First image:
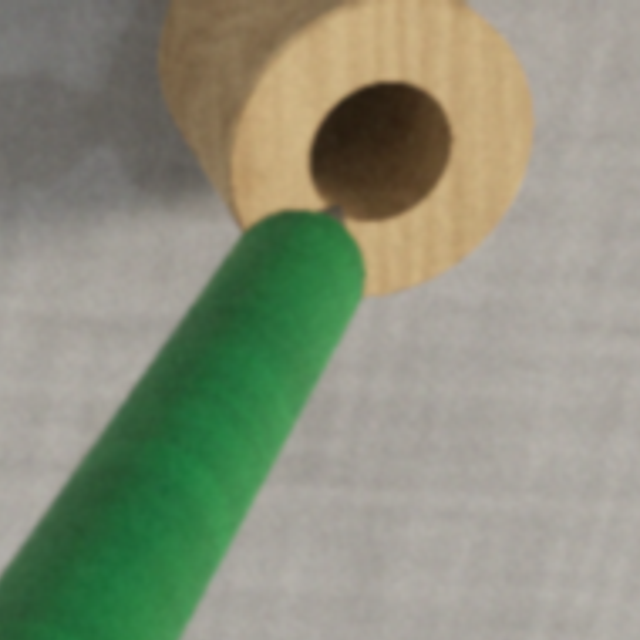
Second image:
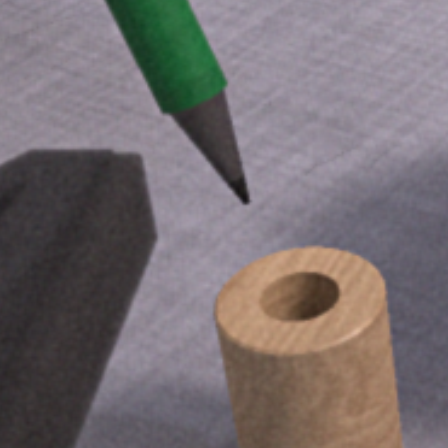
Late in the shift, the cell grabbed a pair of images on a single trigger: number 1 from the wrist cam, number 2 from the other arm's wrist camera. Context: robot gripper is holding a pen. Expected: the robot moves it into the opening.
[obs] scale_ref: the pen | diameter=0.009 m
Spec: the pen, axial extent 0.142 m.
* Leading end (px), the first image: (336, 211)
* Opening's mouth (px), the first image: (380, 152)
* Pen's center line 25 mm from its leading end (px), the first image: (268, 320)
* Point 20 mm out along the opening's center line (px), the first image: (450, 239)
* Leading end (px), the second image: (247, 203)
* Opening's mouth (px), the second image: (299, 296)
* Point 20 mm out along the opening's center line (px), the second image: (281, 172)
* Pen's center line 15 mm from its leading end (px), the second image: (197, 102)
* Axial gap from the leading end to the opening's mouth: 13.5 mm
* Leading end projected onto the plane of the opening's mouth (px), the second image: (260, 284)
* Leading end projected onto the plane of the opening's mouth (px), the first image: (295, 154)

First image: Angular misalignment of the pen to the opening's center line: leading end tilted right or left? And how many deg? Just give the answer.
22 degrees right

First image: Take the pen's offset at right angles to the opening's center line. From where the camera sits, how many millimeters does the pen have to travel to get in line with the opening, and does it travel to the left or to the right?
6.2 mm, to the right

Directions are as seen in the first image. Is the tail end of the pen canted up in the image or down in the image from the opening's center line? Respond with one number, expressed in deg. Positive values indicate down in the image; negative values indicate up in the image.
-1
